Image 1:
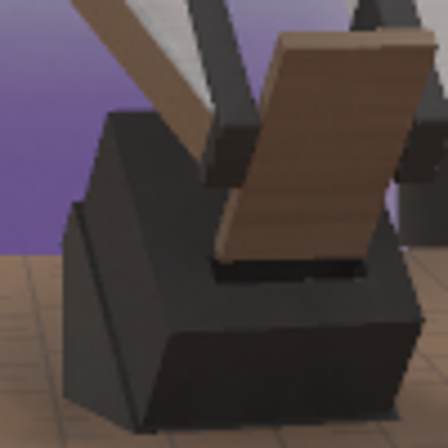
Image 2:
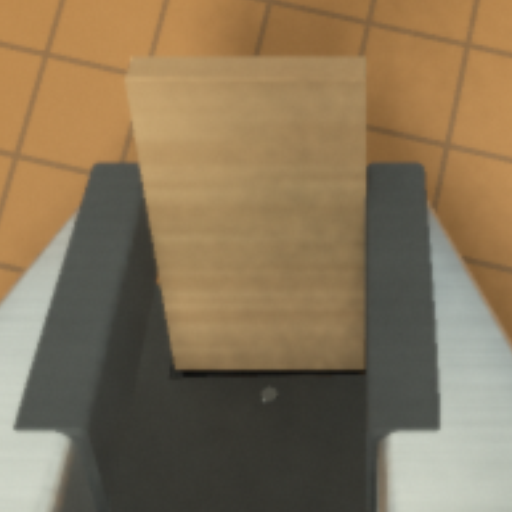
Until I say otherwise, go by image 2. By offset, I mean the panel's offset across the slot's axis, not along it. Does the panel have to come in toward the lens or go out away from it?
out
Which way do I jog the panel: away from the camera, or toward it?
away
